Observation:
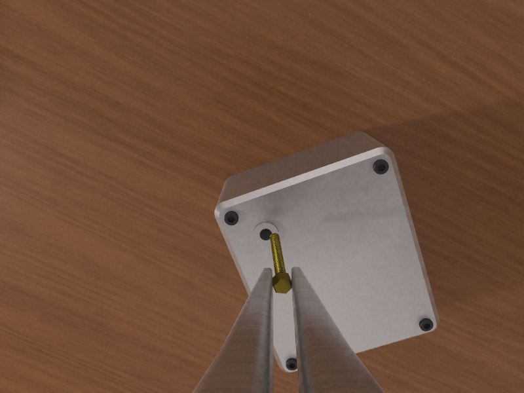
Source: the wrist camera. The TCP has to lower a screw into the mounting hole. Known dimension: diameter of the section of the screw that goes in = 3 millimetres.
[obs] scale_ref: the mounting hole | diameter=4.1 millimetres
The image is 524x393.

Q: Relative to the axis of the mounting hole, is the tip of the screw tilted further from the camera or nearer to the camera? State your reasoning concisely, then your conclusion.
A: If it were straight, the screw would be seen about 23° from end-on
It's seen about 33° from end-on
Its back end leans 33 - 23 = 10° further from the camera, so its tip points nearer to the camera
Final answer: nearer

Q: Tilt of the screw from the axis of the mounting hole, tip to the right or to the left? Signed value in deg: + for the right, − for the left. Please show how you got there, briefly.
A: Tip at [274, 236]
20 mm back along its center line: [281, 277]
If it were straight, that would be at [275, 266]
The difference has a component of 5.2 px to the right
At about 3.77 px/mm, that's 5.2 / 3.77 = 1.4 mm
Its back end leans asin(1.4 / 20) = 4° that way, so its tip points to the left
Final answer: -4

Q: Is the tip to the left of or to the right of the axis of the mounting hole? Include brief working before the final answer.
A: Tip at [274, 236], mounting hole at [265, 234]
Gap along the axis ≈ 6.4 mm
Pushed straight in, it lands at [274, 228]
Its miss has a component of 8.4 px to the right
Scale that way ≈ 3.07 px/mm
Offset = 8.4 / 3.07 = 2.7 mm
Final answer: right

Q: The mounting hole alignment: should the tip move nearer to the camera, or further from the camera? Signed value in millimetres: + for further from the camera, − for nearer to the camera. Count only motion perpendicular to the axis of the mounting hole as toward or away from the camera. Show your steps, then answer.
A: Tip at [274, 236], mounting hole at [265, 234]
Gap along the axis ≈ 6.4 mm
Pushed straight in, it lands at [274, 228]
Its miss has a component of 5.5 px nearer to the camera
Scale that way ≈ 2.84 px/mm
Offset = 5.5 / 2.84 = 1.9 mm
Final answer: 1.9
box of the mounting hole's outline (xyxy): [259, 228, 272, 240]
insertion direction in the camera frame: [0.01, -0.30, 0.95]
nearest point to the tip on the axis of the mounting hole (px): [265, 242]
